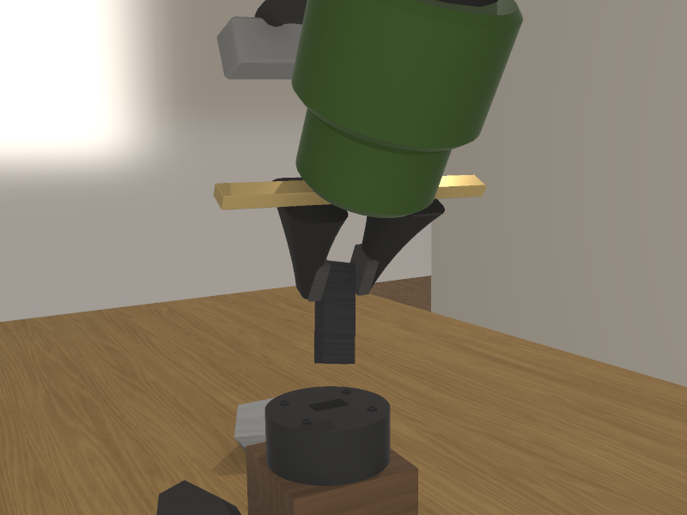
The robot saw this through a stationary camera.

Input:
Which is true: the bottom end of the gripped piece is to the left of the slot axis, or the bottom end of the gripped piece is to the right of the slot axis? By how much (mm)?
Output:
3.0 mm right
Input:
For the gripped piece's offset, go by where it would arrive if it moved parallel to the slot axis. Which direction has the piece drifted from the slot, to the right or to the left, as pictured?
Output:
It has drifted to the right.
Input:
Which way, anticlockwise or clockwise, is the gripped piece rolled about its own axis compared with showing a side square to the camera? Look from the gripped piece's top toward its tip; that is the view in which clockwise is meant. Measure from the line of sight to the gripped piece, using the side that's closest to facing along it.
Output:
Anticlockwise
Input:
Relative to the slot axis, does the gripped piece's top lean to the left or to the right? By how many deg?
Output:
1 deg right
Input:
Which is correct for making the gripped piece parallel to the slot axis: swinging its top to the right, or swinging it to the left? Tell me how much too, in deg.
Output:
1 deg left
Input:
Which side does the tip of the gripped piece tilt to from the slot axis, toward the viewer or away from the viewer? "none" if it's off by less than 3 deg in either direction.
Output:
Toward
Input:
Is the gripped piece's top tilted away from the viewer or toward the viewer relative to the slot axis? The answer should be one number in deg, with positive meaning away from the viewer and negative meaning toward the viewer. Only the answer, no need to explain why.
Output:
19
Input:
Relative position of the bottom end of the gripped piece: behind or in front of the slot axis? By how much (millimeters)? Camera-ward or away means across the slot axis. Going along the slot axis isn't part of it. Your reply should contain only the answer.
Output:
9.1 mm in front
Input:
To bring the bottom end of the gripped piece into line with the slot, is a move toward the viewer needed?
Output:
No
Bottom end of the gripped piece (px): [334, 363]
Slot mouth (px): [328, 404]
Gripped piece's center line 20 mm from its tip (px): [335, 317]
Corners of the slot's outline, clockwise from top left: [307, 404], [340, 398], [349, 405], [315, 411]
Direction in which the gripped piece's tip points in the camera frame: [-0.01, 0.98, -0.19]
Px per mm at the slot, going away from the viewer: 0.8
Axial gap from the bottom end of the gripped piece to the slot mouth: 21.9 mm
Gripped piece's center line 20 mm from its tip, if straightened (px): [333, 318]
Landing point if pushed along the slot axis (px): [335, 412]
